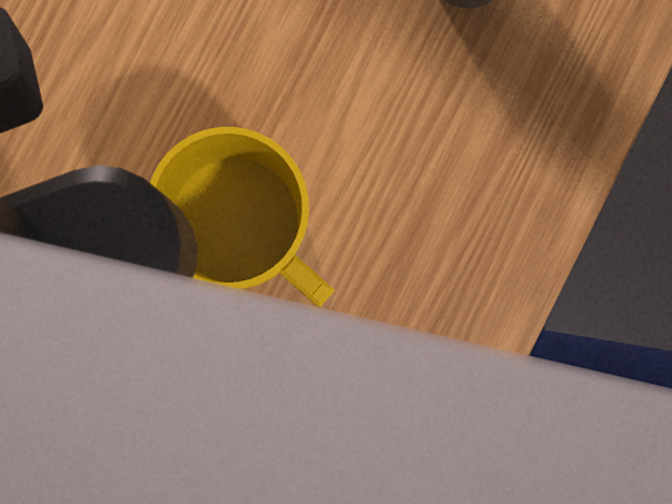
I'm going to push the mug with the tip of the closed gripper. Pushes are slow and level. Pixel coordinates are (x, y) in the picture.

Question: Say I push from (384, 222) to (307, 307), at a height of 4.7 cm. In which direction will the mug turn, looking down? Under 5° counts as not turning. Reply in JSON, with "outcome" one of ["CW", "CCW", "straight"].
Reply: {"outcome": "CW"}
